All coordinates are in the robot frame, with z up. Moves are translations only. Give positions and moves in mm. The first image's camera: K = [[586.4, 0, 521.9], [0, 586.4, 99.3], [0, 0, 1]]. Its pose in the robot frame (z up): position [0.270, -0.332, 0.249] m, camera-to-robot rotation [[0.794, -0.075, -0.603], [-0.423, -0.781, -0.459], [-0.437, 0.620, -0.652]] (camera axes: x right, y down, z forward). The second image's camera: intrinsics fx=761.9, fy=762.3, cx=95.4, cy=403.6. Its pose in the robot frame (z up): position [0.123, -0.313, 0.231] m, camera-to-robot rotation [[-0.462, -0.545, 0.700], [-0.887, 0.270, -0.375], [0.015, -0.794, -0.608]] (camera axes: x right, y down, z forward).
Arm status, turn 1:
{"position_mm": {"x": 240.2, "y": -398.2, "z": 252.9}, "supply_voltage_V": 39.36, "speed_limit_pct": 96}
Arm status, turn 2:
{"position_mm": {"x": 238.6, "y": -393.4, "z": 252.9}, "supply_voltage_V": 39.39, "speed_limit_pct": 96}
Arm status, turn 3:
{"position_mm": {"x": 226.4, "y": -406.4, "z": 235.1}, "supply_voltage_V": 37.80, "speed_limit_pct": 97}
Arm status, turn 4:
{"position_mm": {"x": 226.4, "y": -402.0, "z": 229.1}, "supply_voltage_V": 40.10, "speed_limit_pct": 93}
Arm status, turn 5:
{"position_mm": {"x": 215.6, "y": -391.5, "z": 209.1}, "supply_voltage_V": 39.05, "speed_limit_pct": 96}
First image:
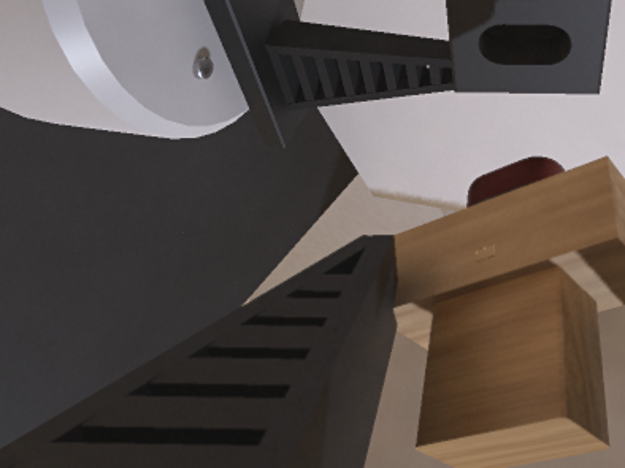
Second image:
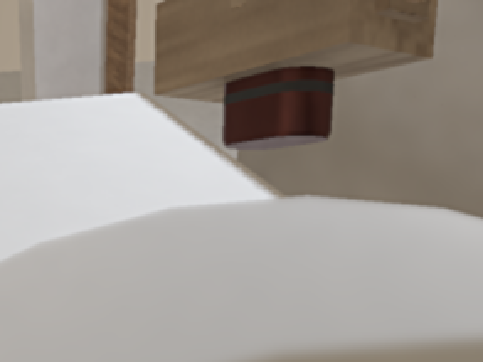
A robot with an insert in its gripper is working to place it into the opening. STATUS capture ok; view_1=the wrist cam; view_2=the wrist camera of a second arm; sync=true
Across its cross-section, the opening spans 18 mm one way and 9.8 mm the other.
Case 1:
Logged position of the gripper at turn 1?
{"x": 240.2, "y": -398.2, "z": 252.9}
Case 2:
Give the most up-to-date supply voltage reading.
39.05 V
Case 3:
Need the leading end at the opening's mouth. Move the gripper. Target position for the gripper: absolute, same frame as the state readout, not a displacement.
{"x": 209.7, "y": -379.8, "z": 183.9}
